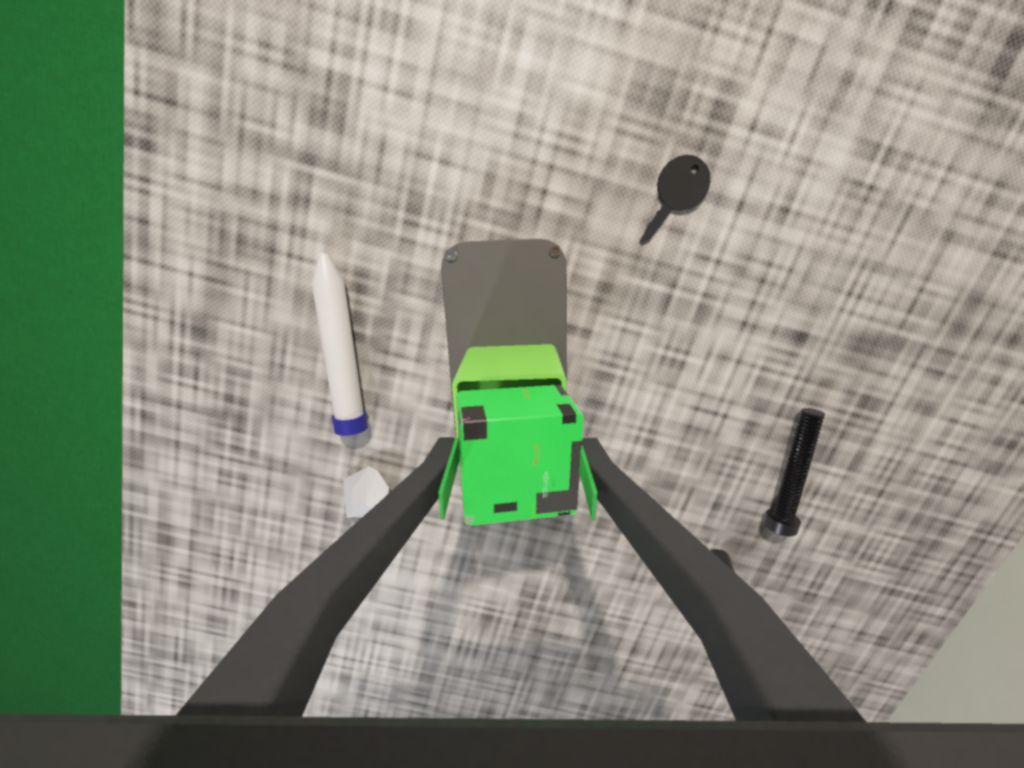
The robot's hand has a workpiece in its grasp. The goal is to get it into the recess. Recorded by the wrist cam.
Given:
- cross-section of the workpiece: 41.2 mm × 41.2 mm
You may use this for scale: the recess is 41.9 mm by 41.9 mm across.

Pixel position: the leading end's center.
(510, 436)
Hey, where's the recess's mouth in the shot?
(511, 428)
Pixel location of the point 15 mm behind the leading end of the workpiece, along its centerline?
(517, 455)
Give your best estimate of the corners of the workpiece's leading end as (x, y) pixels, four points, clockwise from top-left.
(455, 391), (563, 384), (559, 475), (460, 485)
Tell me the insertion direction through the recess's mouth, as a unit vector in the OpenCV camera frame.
[0.01, -0.31, 0.95]
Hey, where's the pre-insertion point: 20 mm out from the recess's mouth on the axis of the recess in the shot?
(510, 450)
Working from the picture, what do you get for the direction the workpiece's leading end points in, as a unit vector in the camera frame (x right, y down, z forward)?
[-0.16, -0.37, 0.91]
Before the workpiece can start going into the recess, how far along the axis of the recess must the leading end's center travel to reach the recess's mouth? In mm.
7.6 mm
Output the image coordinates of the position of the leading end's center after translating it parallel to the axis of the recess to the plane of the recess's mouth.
(511, 428)
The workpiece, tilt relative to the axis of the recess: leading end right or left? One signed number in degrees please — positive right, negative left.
-10
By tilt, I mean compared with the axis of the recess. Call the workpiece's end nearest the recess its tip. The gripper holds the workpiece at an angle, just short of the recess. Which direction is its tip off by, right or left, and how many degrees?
Left, 10 degrees
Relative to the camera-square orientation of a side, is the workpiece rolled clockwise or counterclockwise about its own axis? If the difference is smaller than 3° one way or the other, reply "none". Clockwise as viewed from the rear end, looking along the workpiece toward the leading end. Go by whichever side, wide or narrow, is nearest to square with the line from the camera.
Clockwise
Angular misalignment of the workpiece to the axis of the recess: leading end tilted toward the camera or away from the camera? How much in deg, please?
4° toward
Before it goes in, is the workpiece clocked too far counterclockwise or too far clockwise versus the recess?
clockwise
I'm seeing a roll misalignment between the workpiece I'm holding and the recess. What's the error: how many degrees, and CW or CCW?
2° CW
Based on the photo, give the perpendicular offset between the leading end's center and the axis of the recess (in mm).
0.0
